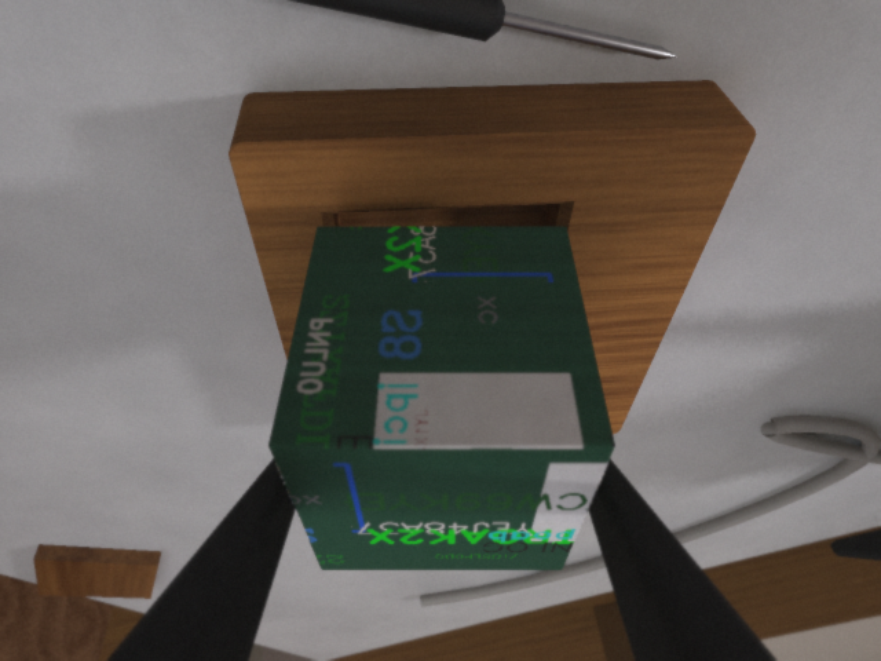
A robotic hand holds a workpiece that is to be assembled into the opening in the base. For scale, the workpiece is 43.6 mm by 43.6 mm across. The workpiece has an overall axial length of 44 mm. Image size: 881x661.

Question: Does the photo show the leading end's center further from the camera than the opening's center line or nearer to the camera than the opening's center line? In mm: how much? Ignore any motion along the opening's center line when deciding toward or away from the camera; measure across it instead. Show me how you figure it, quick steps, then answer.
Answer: Leading end at (441, 310), opening at (446, 295)
Gap along the axis ≈ 9.8 mm
Pushed straight in, it lands at (437, 276)
Its miss has a component of 19.9 px nearer to the camera
Scale that way ≈ 3.25 px/mm
Offset = 19.9 / 3.25 = 6.1 mm
So: 6.1 mm nearer

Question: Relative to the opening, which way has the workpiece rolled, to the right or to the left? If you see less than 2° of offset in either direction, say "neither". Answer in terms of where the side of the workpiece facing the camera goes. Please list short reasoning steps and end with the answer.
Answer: Across its leading end, its midline runs from (334, 310) to (549, 310)
Matched to the opening, that would run from (333, 308) to (549, 311)
So it's rolled about 1° to the left
So: neither

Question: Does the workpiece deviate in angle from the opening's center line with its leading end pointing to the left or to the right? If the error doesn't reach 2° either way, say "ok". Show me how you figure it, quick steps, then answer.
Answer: Leading end at (441, 310)
30 mm back along its center line: (441, 440)
If it were straight, that would be at (458, 440)
The difference has a component of 16.6 px to the left
At about 5.94 px/mm, that's 16.6 / 5.94 = 2.8 mm
Its tail end leans asin(2.8 / 30) = 5° that way, so its leading end points to the right
So: right

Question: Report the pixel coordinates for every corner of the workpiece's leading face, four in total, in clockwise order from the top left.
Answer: (317, 225), (566, 225), (536, 374), (347, 374)

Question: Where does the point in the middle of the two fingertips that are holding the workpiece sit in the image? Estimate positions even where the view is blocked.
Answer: (441, 447)

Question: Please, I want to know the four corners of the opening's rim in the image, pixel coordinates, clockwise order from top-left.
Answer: (332, 219), (562, 209), (532, 352), (354, 363)

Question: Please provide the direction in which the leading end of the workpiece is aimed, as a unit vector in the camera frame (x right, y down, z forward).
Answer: [0.00, -0.74, 0.67]

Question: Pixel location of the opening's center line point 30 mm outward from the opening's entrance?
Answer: (462, 409)

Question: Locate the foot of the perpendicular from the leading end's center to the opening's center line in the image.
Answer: (451, 328)
